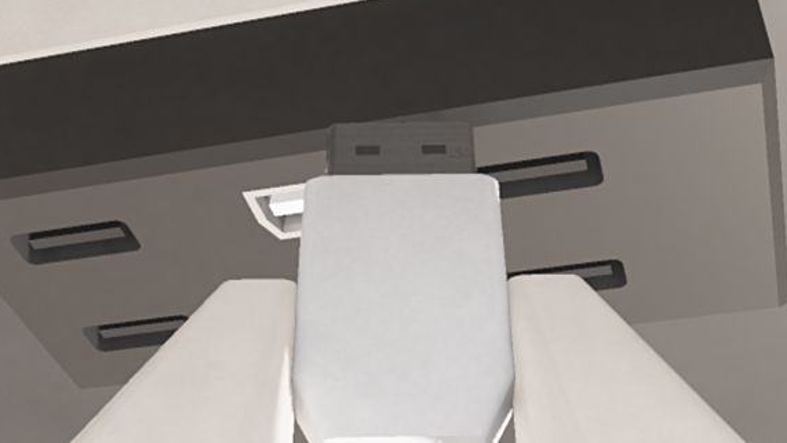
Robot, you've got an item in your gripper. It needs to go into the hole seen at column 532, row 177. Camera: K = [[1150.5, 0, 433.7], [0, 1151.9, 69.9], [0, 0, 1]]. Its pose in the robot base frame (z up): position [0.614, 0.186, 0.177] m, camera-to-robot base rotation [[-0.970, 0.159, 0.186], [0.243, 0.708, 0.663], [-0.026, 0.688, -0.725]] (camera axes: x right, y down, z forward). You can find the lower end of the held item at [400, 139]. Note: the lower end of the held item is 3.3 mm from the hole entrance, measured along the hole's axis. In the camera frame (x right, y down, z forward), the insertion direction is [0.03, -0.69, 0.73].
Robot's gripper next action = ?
Tilt the item's back end 3 degrees left, pivoting on its leading end. Turn it 15 degrees counterclockwise, as seen from its back end. Move the item 16 mm right and 10 mm farther from the camera. Then guide it straight in.

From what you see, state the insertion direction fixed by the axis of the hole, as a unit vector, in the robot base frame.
[0.00, 0.00, -1.00]

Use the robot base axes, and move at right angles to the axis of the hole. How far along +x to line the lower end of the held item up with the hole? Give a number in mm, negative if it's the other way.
-13

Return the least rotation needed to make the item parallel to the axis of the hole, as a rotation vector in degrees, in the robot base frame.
[1, 3, 0]

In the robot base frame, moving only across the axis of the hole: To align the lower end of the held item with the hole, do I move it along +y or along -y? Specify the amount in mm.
+y, 13 mm

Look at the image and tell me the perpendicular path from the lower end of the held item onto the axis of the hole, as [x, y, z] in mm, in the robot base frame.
[-13.2, 13.5, 0.0]

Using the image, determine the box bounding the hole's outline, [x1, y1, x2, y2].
[459, 149, 605, 203]

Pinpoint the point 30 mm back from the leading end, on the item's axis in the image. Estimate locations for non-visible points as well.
[403, 364]

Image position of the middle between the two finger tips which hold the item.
[402, 297]

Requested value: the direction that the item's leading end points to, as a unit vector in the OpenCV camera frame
[-0.03, -0.69, 0.73]

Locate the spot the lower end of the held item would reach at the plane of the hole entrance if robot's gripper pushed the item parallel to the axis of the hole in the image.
[402, 119]

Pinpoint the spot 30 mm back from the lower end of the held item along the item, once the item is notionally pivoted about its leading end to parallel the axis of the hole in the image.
[386, 364]
